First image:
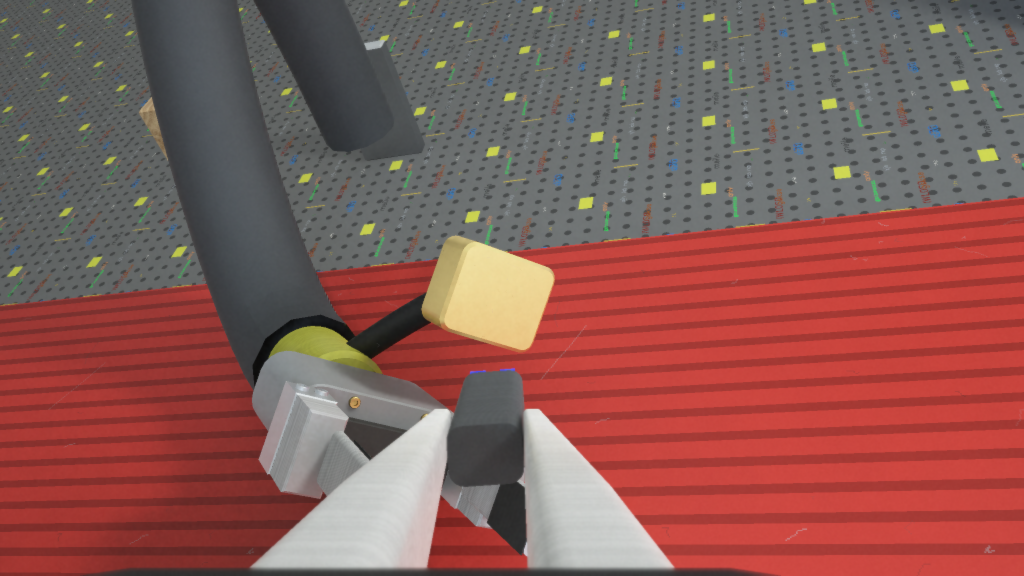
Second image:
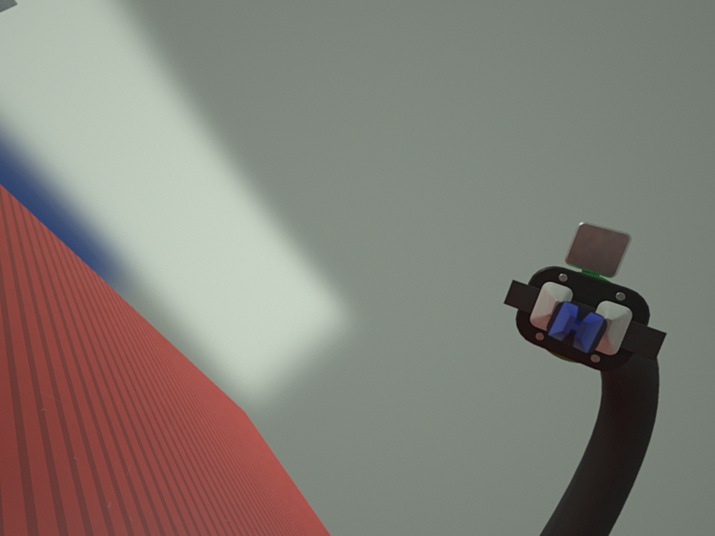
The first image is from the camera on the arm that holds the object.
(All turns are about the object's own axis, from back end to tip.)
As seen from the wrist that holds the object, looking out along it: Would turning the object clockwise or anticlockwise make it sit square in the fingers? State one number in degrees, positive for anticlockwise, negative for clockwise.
-4
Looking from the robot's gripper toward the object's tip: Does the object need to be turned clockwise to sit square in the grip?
Yes
